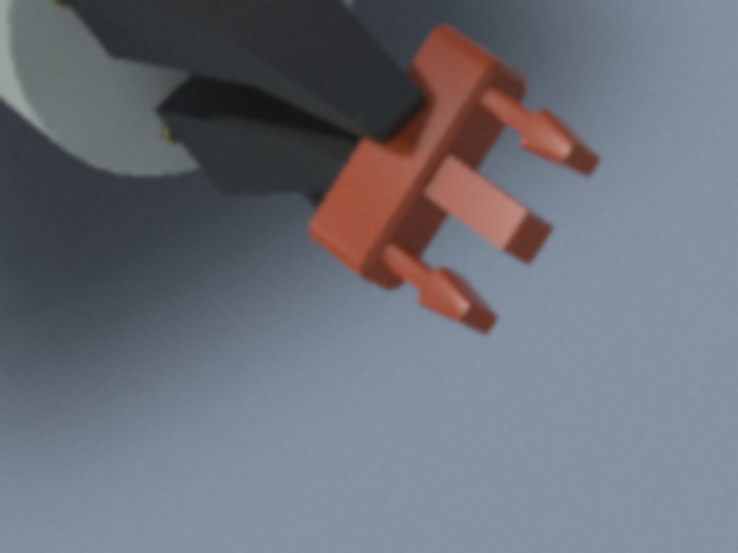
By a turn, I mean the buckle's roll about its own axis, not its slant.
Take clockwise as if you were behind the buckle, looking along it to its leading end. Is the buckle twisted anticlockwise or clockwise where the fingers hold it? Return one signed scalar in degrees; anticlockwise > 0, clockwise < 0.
-19
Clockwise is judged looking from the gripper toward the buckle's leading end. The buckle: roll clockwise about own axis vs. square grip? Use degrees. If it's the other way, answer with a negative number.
19
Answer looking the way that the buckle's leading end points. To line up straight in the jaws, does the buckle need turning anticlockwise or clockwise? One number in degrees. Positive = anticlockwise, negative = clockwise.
19
